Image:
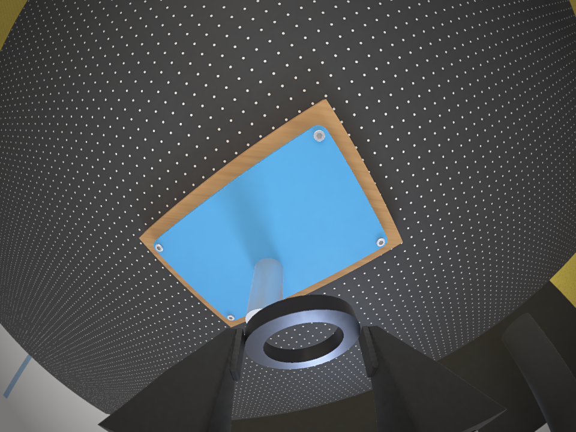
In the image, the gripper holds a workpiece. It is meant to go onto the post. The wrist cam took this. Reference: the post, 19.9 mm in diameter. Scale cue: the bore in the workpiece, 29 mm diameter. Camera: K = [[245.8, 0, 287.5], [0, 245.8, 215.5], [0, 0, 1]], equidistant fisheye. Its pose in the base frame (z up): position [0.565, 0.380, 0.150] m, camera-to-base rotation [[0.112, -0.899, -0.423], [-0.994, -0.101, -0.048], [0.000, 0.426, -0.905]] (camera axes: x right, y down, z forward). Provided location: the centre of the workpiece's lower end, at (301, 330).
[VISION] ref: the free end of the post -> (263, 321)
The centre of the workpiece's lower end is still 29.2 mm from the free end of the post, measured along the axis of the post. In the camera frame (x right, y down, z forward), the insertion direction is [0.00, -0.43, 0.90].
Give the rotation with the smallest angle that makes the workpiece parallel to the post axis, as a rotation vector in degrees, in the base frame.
[-8, 4, 0]
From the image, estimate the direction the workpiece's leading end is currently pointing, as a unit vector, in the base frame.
[0.07, 0.14, -0.99]
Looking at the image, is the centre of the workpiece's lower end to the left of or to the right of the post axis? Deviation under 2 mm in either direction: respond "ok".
Right
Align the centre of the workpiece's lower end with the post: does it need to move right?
No
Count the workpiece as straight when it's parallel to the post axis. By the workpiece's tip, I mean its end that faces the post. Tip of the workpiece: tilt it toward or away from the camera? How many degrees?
Away, 5°
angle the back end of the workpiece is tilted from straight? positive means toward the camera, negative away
-5°
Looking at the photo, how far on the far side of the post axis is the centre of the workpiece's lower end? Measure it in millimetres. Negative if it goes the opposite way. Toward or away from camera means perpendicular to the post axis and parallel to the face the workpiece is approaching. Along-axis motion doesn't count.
-29.8
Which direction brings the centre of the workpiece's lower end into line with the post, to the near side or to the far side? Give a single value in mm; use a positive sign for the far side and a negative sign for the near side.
29.8
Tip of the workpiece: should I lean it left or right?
Right.
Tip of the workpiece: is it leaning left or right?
Left.
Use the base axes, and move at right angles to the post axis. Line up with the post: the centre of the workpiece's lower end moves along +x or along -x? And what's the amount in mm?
30.8 mm -x
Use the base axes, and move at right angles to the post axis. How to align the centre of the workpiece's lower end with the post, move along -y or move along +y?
+y
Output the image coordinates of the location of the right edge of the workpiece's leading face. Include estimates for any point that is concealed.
(353, 323)
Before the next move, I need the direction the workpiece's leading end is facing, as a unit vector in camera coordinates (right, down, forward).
[-0.13, -0.50, 0.86]
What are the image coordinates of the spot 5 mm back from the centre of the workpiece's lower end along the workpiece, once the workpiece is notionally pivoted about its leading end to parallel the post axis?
(301, 341)
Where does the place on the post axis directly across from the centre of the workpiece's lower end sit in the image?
(259, 367)
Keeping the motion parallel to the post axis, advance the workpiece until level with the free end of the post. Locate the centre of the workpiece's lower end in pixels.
(298, 280)
